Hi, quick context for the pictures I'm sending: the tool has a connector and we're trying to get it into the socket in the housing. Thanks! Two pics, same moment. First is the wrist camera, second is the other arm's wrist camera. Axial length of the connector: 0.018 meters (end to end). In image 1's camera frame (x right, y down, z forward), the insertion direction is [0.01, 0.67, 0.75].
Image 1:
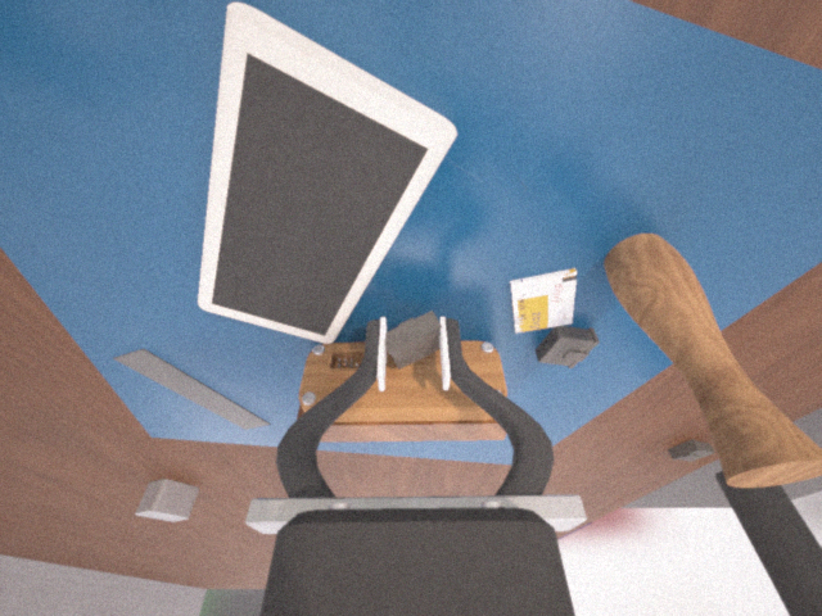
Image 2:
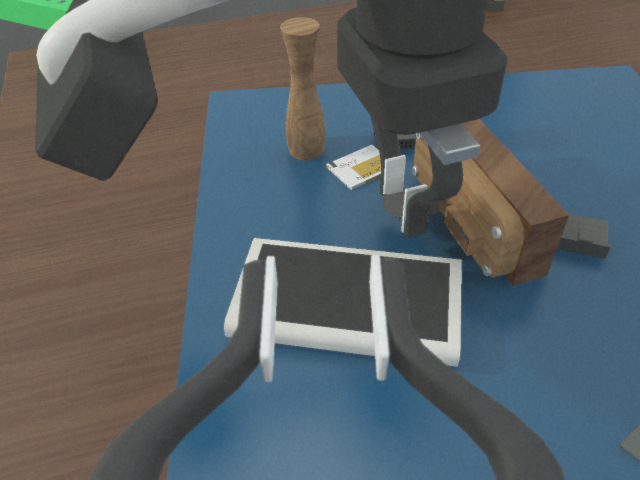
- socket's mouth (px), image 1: (356, 359)
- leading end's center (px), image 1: (417, 351)
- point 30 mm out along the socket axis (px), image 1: (345, 313)
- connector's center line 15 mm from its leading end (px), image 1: (412, 335)
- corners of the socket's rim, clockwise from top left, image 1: (332, 352), (382, 351), (381, 368), (329, 368)
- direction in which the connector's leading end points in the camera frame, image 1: [0.14, 0.53, 0.84]
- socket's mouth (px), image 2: (457, 230)
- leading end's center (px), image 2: (426, 200)
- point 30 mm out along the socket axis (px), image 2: (396, 246)
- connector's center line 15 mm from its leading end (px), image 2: (401, 206)
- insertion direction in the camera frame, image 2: [0.95, -0.24, 0.20]
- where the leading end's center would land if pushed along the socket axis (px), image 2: (432, 199)
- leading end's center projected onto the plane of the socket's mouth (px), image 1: (417, 355)
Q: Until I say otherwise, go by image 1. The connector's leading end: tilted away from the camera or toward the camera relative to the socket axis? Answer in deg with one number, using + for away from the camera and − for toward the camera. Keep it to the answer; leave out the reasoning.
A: 8
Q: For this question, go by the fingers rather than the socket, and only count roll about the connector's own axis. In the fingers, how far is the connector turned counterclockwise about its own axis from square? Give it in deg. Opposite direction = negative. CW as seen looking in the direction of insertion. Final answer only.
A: 25
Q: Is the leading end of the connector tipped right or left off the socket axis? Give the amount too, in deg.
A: right, 9°
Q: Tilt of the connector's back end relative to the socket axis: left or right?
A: left
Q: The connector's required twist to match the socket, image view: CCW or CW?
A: CW
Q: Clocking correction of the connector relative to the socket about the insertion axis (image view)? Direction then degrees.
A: CW 24 deg
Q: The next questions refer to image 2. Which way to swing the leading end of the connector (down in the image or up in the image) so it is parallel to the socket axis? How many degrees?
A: up, 1°
